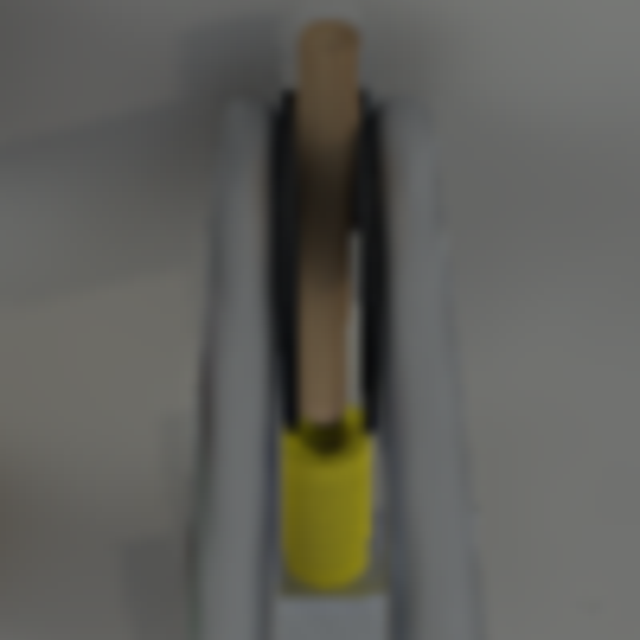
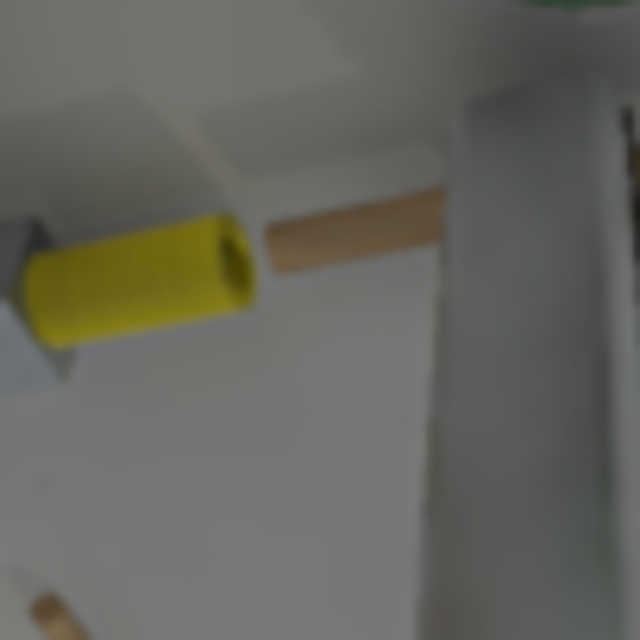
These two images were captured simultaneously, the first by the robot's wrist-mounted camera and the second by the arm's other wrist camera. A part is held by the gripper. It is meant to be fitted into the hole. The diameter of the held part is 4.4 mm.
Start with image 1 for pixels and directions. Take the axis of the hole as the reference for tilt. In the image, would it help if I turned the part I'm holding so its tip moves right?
Yes

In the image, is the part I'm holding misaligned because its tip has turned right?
No
